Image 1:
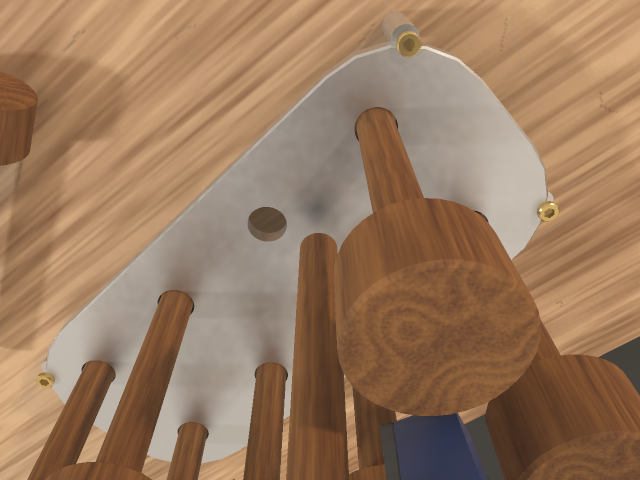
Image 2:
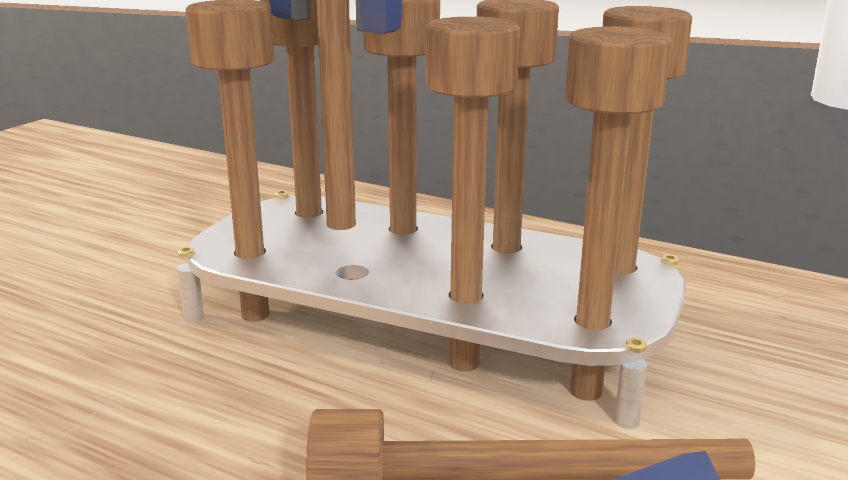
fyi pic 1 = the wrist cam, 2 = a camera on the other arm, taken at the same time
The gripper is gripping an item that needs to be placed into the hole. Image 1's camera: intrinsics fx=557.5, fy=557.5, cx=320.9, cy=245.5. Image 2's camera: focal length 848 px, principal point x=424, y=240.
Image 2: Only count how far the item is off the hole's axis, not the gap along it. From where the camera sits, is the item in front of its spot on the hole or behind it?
behind
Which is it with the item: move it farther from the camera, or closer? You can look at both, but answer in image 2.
Move it closer to the camera, 9.8 mm.
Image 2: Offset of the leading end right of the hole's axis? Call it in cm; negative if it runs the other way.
-0.22
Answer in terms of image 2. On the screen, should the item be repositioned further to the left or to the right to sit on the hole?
It should be repositioned further to the right.
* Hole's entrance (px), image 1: x=267, y=224
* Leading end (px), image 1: x=318, y=249
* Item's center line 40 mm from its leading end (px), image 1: x=317, y=418
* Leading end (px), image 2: x=341, y=224
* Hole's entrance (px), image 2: x=352, y=272
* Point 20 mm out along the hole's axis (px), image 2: x=349, y=191
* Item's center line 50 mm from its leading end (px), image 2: x=333, y=8
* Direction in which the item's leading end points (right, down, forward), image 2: [-0.01, 0.91, 0.41]
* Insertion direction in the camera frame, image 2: [0.00, 0.91, 0.40]
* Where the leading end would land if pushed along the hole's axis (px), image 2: x=342, y=254
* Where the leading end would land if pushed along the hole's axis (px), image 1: x=318, y=228
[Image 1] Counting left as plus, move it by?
10.0 mm
